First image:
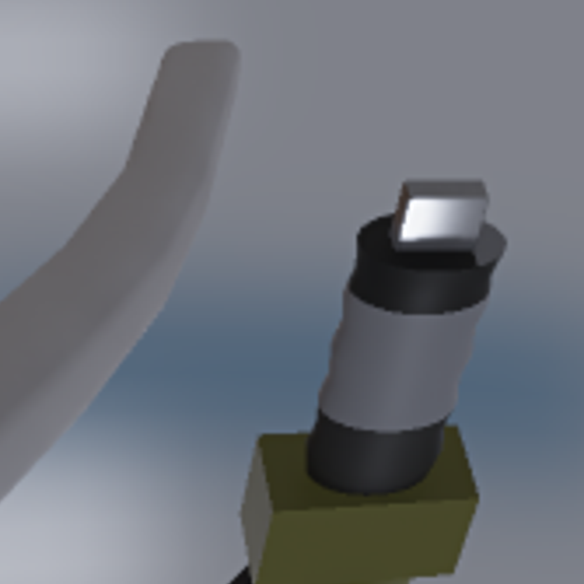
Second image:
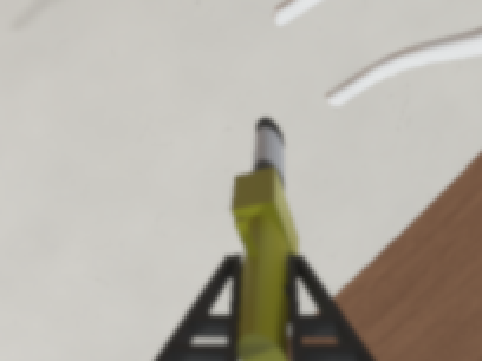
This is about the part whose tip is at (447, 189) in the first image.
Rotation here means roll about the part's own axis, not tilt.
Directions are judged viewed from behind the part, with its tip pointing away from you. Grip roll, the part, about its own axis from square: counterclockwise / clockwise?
counterclockwise
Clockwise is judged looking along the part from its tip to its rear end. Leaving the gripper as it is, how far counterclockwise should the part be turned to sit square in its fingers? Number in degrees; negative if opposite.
16
